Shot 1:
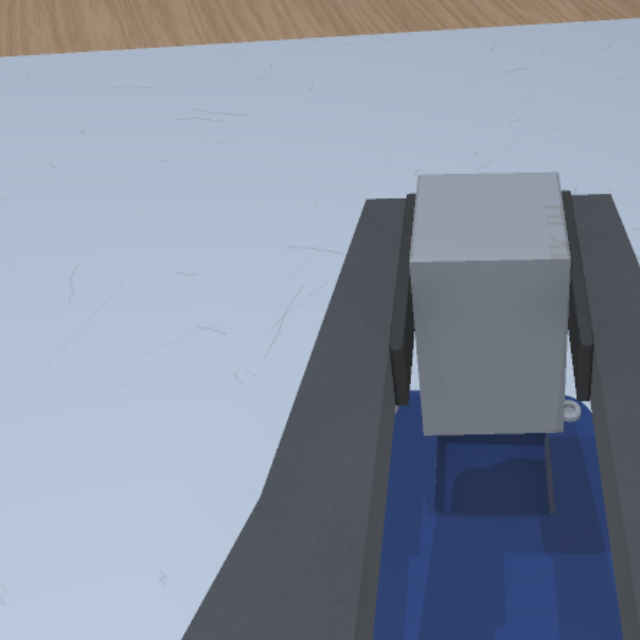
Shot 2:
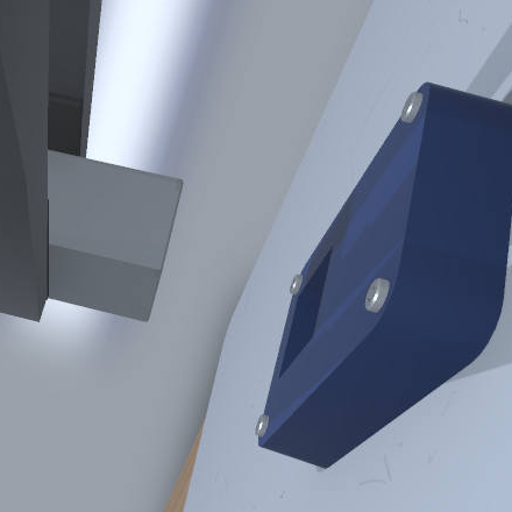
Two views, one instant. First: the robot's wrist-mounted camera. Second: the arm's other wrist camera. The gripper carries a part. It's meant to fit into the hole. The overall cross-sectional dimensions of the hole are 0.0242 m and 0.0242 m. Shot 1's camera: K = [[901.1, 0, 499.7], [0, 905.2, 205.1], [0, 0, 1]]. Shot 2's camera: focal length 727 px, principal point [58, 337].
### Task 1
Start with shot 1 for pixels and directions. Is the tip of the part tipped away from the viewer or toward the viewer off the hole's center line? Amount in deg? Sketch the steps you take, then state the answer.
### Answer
If it were straight, the part would be seen about 44° from end-on
It's seen about 45° from end-on
Its back end leans 45 - 44 = 1° away from the viewer, so its tip points toward the viewer
Answer: 1 degree toward
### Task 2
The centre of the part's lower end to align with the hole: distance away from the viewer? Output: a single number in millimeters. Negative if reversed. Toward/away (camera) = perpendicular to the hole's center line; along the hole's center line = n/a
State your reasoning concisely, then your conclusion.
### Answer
Shot 1: tip at [492, 385], hole at [494, 463]
Shot 2: tip at [165, 253], hole at [304, 314]
Let g be the gap along the axis, d the offset away from shot 1's camera, and s the offset to the right in shot 1
s ≈ -1.6 mm
In shot 1 it looks 13.2 mm out along the axis: 0.63 g + 0.77 d = 13.2
In shot 2 it looks 32.1 mm out along the axis: 0.98 g + 0.16 d + 0.08 s = 32.1
Solving: g = 34.7 mm, d = -11.3 mm
Answer: 11.3
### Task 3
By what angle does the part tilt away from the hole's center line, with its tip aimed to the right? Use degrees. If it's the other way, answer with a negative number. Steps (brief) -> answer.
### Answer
Tip at [492, 385]
30 mm back along its center line: [489, 249]
If it were straight, that would be at [503, 251]
The difference has a component of 14.1 px to the left
At about 6.29 px/mm, that's 14.1 / 6.29 = 2.2 mm
Its back end leans asin(2.2 / 30) = 4° that way, so its tip points to the right
Answer: 4
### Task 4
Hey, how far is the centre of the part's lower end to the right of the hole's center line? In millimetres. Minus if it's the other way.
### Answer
-1.6
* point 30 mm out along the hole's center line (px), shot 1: [503, 359]
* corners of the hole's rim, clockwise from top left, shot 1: [438, 417], [547, 420], [555, 514], [434, 511]
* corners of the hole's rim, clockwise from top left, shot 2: [333, 244], [312, 336], [278, 380], [298, 296]
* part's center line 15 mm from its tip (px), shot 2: [99, 238]
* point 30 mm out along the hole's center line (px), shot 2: [179, 275]
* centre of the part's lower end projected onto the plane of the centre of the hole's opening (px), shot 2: [319, 301]
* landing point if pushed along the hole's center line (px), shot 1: [482, 508]
